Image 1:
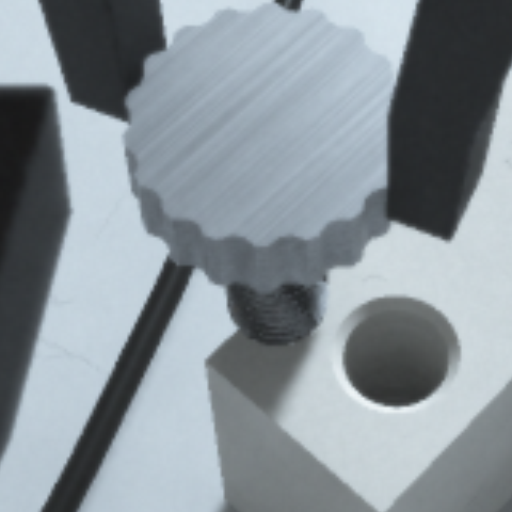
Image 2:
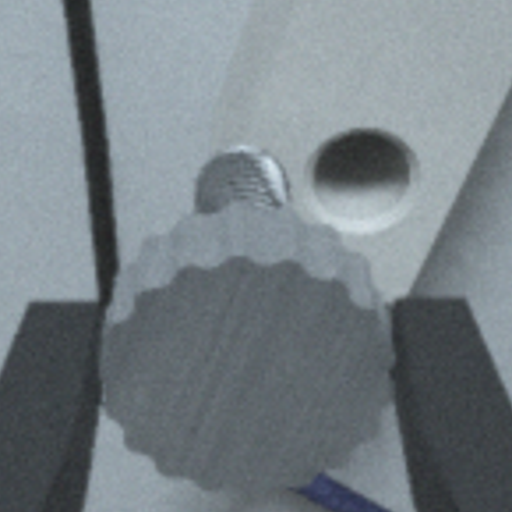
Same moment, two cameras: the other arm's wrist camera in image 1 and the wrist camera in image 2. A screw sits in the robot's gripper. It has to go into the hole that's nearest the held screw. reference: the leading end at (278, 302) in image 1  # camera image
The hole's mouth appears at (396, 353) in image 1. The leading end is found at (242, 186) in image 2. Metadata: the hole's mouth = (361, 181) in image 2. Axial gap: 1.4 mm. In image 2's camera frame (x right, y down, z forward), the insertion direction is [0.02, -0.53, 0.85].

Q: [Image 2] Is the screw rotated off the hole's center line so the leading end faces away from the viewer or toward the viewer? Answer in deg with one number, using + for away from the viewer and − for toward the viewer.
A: 0
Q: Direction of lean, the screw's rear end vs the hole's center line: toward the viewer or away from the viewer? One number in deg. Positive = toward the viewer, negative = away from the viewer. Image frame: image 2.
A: 0
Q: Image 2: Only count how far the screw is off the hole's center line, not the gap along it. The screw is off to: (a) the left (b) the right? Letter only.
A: a
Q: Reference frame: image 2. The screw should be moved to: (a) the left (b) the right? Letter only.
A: b
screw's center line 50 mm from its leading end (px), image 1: (266, 133)
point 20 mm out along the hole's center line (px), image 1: (397, 292)
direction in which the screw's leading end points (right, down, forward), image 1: [-0.02, 0.57, 0.82]
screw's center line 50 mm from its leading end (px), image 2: (246, 367)
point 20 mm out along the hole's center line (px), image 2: (373, 242)
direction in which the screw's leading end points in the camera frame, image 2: [0.01, -0.53, 0.85]
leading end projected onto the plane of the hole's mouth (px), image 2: (242, 182)
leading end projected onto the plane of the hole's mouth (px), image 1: (278, 306)
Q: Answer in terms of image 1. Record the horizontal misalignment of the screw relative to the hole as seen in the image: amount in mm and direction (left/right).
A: 18.0 mm left
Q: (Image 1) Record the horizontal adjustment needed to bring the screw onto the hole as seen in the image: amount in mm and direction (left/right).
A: 18.0 mm right
